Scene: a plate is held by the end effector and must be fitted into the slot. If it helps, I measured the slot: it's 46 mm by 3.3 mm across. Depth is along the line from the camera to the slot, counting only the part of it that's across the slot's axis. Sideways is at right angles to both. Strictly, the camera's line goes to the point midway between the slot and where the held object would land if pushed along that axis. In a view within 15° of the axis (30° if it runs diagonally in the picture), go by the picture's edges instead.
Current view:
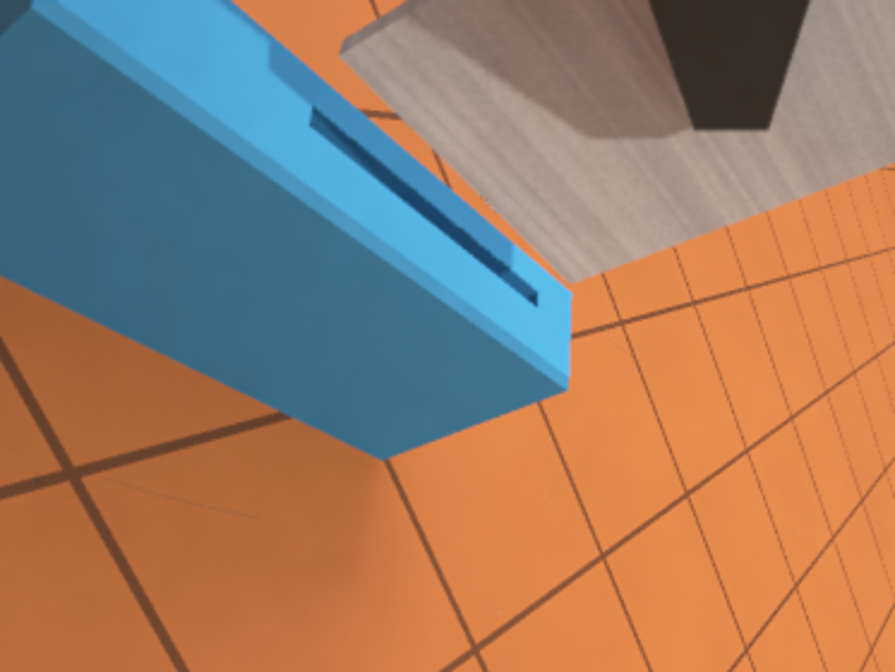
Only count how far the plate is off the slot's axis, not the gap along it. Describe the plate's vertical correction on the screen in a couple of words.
Move it down

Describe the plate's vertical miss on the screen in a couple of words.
Too far up

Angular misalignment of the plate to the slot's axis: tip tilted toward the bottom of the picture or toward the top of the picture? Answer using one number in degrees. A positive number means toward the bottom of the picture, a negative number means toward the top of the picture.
-3

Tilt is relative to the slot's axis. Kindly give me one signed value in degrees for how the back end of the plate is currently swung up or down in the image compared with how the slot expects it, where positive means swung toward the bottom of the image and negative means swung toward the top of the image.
+3°

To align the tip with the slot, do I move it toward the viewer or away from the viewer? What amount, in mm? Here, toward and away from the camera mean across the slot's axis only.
Away, 7.2 mm

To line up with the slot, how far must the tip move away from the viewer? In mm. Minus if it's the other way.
7.2

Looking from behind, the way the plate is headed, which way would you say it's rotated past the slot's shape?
Clockwise.

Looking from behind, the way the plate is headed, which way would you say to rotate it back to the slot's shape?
Counterclockwise.

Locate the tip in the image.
(471, 179)

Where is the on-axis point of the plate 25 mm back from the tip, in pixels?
(614, 112)

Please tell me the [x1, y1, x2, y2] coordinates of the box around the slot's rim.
[310, 106, 538, 307]

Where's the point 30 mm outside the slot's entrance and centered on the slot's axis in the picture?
(592, 140)

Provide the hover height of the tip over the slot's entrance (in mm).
13.4 mm

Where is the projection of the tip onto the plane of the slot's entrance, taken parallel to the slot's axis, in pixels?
(405, 215)

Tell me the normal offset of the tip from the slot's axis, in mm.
7.7 mm
